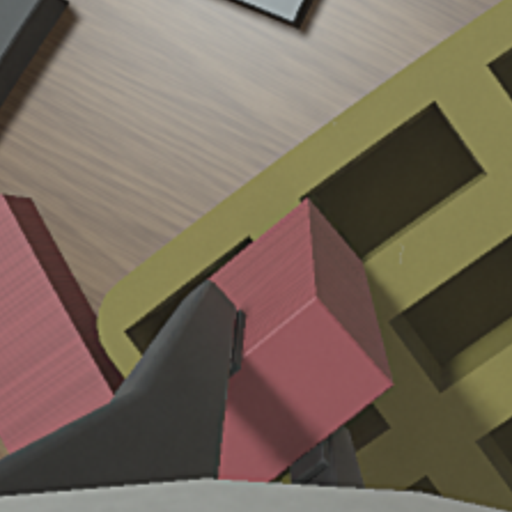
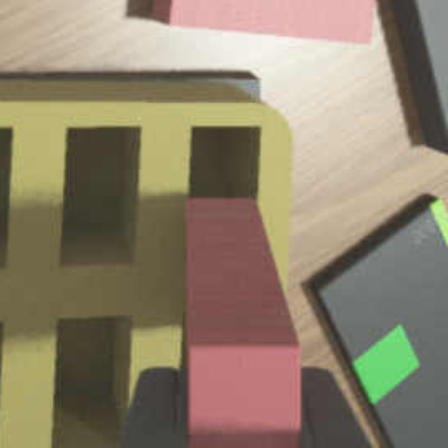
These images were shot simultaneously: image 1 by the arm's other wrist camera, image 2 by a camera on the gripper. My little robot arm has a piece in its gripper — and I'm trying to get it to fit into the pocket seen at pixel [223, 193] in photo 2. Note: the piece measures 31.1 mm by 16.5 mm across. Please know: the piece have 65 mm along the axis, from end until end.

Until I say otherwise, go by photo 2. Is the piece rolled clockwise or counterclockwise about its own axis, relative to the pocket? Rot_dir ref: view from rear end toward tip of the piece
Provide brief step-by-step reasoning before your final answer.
Across its tip, its midline runs from (185, 264) to (256, 264)
Matched to the pocket, that would run from (185, 262) to (256, 266)
So it's rolled about 3° counterclockwise
=> counterclockwise

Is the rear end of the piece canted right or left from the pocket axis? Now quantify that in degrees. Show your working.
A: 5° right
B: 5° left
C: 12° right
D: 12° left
Tip at (220, 264)
50 mm back along its center line: (236, 390)
If it were straight, that would be at (297, 385)
The difference has a component of 59.3 px left
At about 5.72 px/mm, that's 59.3 / 5.72 = 10.4 mm
Its rear end leans asin(10.4 / 50) = 12° that way, so its tip points right
=> D

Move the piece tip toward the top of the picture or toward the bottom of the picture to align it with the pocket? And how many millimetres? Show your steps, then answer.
Tip at (220, 264), pocket at (223, 193)
Gap along the axis ≈ 4.4 mm
Pushed straight in, it lands at (216, 256)
Its miss has a component of 63.0 px toward the bottom of the picture
Scale that way ≈ 4.16 px/mm
Offset = 63.0 / 4.16 = 15.1 mm
=> 15.1 mm up
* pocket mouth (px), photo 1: (211, 319)
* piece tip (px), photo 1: (272, 281)
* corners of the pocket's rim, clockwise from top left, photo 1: (123, 331), (249, 235), (302, 307), (175, 401)
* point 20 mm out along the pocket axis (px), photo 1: (189, 336)
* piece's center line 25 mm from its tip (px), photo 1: (270, 321)
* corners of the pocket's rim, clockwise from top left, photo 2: (190, 126), (261, 126), (255, 259), (184, 262)
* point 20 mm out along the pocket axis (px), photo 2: (247, 222)
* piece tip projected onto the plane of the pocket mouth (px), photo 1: (275, 278)
